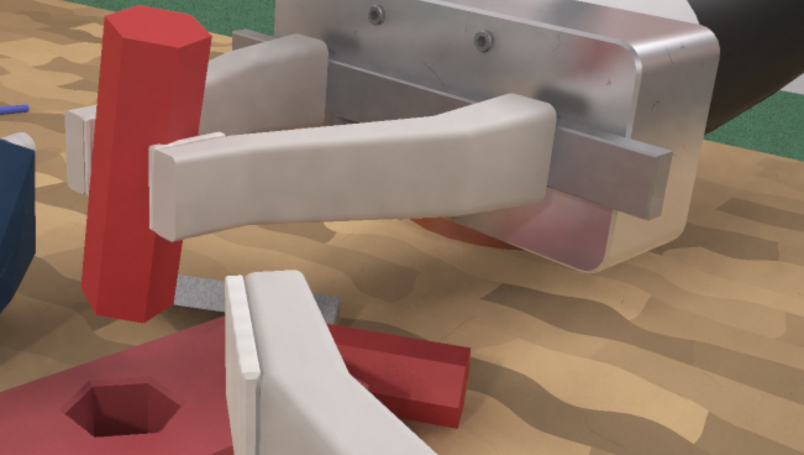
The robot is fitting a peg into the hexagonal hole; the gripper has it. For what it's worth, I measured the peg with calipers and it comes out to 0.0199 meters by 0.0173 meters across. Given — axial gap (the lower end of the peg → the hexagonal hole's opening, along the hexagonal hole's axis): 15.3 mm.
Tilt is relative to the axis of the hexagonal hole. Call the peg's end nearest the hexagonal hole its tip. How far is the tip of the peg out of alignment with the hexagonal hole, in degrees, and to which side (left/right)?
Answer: 6 degrees, left
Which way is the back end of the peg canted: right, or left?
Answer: It's canted right.
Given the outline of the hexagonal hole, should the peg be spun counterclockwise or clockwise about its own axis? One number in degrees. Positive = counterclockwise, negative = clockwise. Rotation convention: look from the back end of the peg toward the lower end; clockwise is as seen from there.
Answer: 14
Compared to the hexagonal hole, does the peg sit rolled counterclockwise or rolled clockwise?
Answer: clockwise
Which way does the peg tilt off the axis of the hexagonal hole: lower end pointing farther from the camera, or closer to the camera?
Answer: farther
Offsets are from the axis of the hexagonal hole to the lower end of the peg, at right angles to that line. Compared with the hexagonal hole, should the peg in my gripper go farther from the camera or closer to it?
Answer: It should go closer to the camera.
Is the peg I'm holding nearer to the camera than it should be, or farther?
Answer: It's farther than it should be.
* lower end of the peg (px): (127, 296)
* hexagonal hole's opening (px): (123, 405)
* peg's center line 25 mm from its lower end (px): (139, 194)
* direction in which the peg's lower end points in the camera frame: [-0.18, 0.83, 0.53]
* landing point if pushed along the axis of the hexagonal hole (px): (128, 359)
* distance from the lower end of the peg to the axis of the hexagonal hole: 19.1 mm
